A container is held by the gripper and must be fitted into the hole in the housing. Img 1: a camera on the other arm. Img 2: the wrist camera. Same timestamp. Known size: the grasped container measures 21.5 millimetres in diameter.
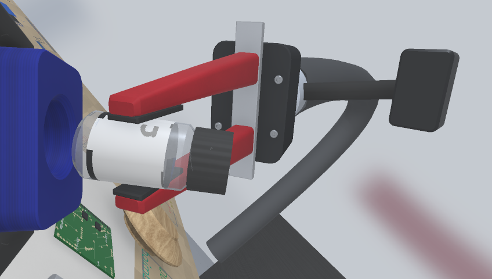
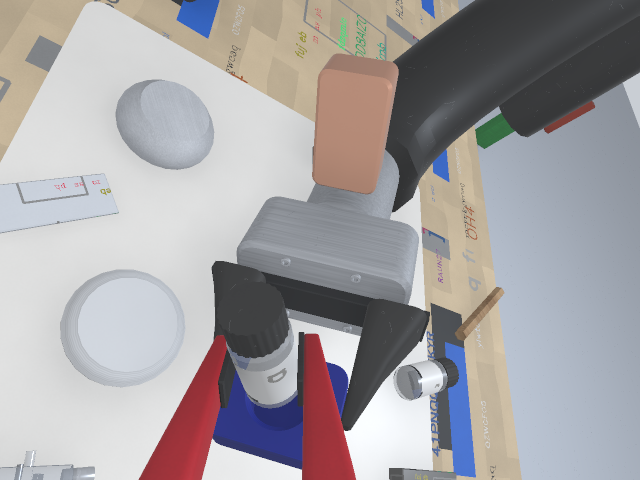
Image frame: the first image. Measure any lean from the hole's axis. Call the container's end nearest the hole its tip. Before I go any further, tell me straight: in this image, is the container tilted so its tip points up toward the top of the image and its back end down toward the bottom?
Yes
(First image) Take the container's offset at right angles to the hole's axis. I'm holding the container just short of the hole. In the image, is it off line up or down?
down
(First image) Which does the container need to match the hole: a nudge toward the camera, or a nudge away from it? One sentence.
It needs a nudge away from the camera.
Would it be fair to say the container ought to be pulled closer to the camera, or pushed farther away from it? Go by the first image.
pushed
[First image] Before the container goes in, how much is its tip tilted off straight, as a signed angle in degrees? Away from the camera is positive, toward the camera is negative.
+7.5°
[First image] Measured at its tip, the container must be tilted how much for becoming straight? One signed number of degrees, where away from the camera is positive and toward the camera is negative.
-7.5°
